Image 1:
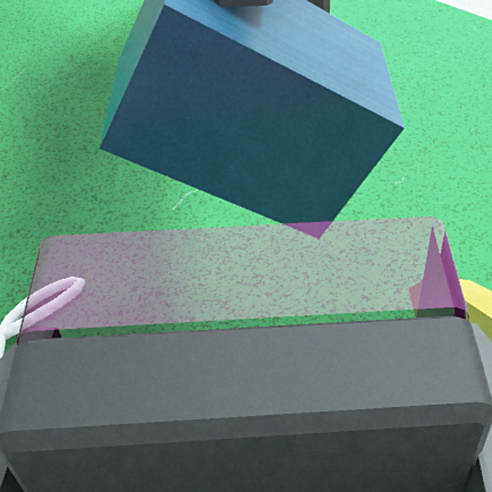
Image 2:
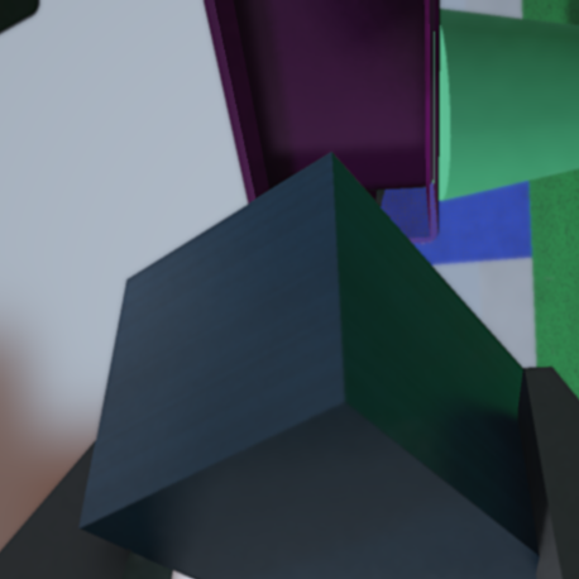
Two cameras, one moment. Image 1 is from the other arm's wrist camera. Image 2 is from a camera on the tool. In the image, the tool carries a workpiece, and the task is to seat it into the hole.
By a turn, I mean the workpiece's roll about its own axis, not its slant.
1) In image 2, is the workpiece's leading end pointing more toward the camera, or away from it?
Away
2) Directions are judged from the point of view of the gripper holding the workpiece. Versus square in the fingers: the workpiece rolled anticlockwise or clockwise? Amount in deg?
31 degrees anticlockwise
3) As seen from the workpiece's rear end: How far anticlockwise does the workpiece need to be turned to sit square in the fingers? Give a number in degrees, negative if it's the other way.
-31
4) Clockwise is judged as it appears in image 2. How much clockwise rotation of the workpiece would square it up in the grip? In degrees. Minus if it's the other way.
31
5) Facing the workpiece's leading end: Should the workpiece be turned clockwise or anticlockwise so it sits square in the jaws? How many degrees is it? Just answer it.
31 degrees anticlockwise
